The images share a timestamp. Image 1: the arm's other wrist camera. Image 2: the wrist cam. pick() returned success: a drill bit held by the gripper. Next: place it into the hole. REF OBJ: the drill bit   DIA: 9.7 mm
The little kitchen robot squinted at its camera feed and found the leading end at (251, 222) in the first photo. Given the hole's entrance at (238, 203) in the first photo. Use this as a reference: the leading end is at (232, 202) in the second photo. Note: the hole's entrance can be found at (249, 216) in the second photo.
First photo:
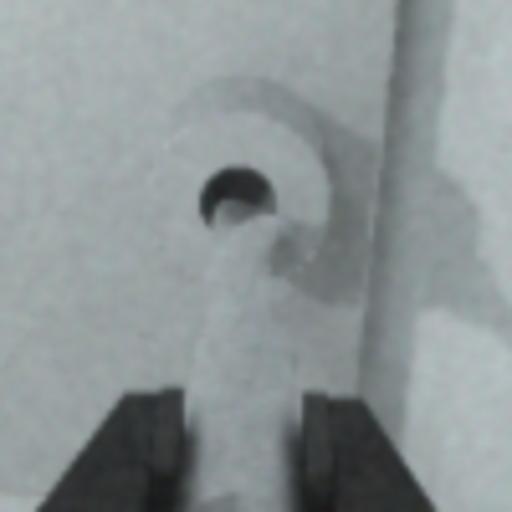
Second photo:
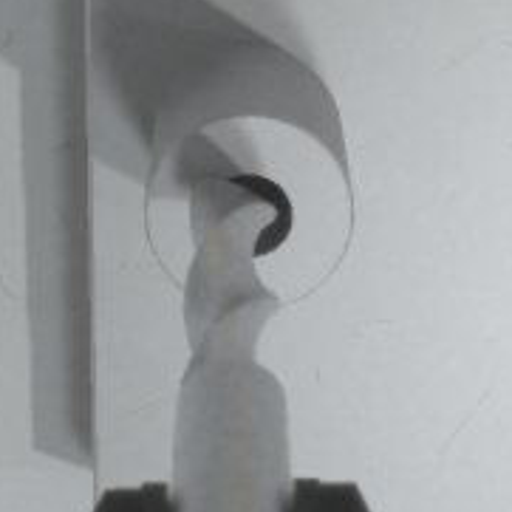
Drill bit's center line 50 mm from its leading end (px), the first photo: (245, 365)
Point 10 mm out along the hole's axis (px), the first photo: (236, 225)
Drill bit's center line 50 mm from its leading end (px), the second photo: (231, 411)
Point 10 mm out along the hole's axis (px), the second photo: (249, 250)
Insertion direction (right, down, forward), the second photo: [-0.02, -0.52, 0.85]
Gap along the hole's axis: 1.1 mm
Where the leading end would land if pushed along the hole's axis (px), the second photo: (232, 198)
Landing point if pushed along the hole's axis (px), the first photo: (251, 220)

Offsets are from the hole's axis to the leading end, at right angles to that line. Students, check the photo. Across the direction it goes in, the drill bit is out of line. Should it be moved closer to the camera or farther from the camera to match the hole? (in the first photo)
Closer

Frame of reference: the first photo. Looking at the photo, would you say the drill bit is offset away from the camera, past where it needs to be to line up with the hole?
Yes

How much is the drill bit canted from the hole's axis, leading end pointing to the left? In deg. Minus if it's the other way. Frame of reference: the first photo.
-0.1
